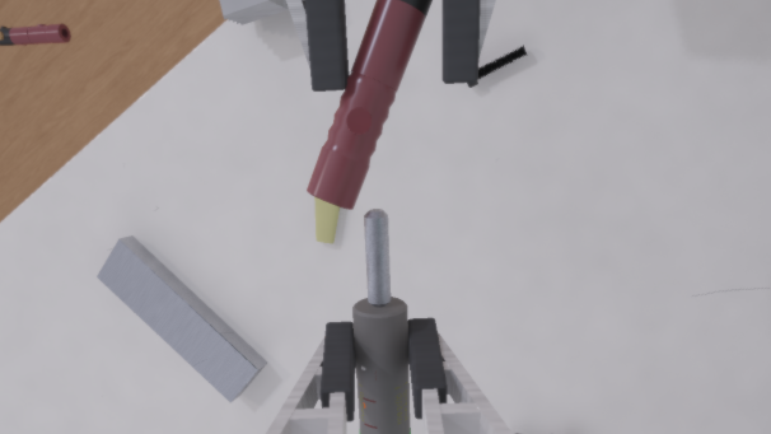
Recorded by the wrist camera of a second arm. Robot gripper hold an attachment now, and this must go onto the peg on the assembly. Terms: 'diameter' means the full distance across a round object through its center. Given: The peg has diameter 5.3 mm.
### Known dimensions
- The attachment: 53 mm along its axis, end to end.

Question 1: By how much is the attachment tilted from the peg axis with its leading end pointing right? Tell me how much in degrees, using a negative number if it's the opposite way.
-25
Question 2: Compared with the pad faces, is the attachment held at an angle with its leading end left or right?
left
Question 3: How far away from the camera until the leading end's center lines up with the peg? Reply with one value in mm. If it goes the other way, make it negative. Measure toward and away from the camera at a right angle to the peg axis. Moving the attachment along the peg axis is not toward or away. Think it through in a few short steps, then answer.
Leading end at [329, 200], peg at [375, 210]
Gap along the axis ≈ 2.4 mm
Pushed straight on, it lands at [330, 211]
Its miss has a component of 1.3 px farther from the camera
Scale that way ≈ 1.03 px/mm
Offset = 1.3 / 1.03 = 1.3 mm
=> -1.3
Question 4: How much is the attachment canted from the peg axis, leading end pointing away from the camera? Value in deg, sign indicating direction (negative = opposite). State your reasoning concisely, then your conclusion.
If it were straight, the attachment would be seen about 79° from end-on
It's seen about 85° from end-on
Its tail end leans 85 - 79 = 6° farther from the camera, so its leading end points closer to the camera
=> -6
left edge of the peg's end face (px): [368, 210]
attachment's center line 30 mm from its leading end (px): [382, 58]
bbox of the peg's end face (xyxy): [368, 208, 382, 211]
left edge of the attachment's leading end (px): [306, 191]
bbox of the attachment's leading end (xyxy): [305, 191, 352, 210]
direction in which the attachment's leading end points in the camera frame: [-0.37, 0.88, 0.29]
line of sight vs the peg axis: 77 deg
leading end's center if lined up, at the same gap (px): [375, 199]
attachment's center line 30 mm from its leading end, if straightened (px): [318, 45]
